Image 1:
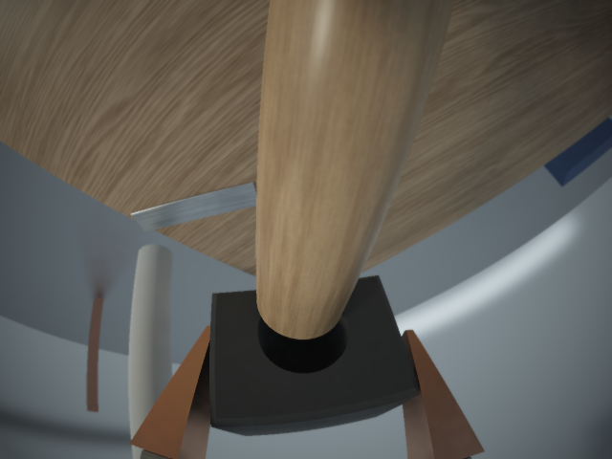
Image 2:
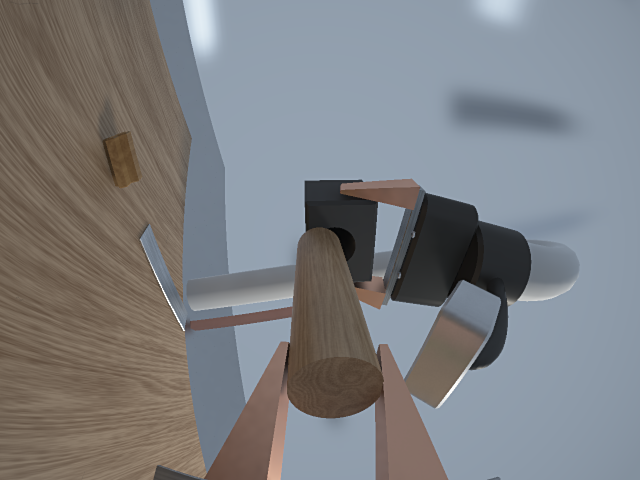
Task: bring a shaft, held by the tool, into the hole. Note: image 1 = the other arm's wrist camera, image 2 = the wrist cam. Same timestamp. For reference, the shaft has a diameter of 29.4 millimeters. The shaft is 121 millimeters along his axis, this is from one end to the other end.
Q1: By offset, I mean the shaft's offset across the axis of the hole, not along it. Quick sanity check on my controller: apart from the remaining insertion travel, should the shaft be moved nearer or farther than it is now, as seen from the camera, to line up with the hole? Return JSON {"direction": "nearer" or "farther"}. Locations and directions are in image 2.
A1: {"direction": "farther"}
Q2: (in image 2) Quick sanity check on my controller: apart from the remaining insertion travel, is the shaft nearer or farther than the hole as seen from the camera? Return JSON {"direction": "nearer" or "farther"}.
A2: {"direction": "nearer"}
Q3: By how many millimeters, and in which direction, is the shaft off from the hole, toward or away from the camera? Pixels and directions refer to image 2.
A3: 2.0 mm toward the camera
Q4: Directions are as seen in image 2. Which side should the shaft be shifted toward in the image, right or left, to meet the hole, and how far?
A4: Right, 10.2 mm
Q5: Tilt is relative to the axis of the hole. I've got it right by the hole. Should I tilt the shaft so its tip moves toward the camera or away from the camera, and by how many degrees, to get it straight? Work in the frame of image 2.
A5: Tip toward the camera, 7°
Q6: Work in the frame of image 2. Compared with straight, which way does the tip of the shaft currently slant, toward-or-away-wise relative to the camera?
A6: Away from the camera
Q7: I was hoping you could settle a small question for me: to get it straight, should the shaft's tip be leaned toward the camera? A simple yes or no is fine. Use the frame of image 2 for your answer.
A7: Yes
